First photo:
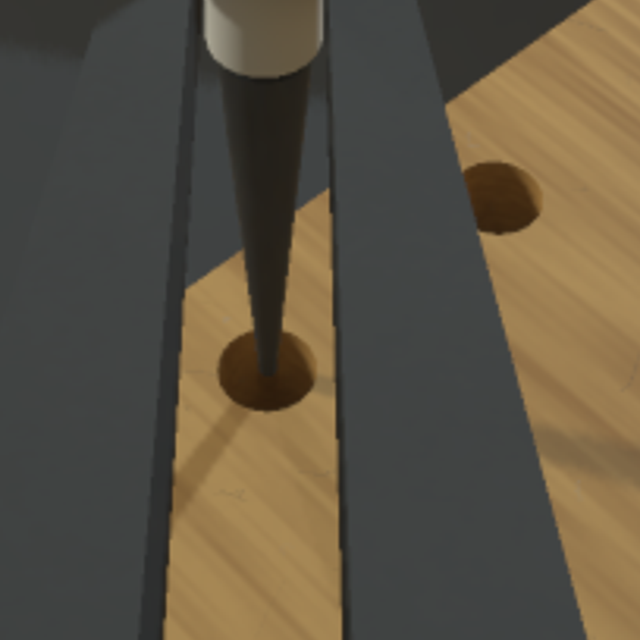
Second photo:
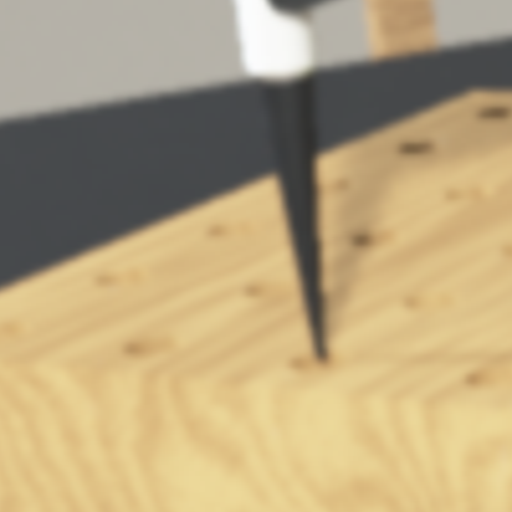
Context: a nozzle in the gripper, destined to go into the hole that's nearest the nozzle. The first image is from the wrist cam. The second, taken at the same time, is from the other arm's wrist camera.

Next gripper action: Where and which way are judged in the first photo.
It's lined up and straight, so guide it straight in.
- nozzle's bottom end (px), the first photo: (267, 369)
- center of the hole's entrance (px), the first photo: (267, 369)
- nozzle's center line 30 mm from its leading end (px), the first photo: (264, 52)
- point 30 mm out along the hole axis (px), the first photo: (263, 53)
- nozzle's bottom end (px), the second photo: (321, 359)
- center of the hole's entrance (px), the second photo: (320, 360)
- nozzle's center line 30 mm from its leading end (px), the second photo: (284, 79)
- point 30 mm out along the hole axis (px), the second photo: (284, 81)
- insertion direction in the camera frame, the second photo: [0.07, 0.94, 0.33]
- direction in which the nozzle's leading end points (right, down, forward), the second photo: [0.07, 0.94, 0.32]
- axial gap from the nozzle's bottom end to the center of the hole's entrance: 0 mm
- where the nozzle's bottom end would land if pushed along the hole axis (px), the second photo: (321, 360)
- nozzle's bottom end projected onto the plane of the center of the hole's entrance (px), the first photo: (268, 370)
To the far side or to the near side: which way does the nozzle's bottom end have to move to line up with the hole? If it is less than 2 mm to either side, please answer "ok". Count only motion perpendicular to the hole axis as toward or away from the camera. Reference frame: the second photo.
ok
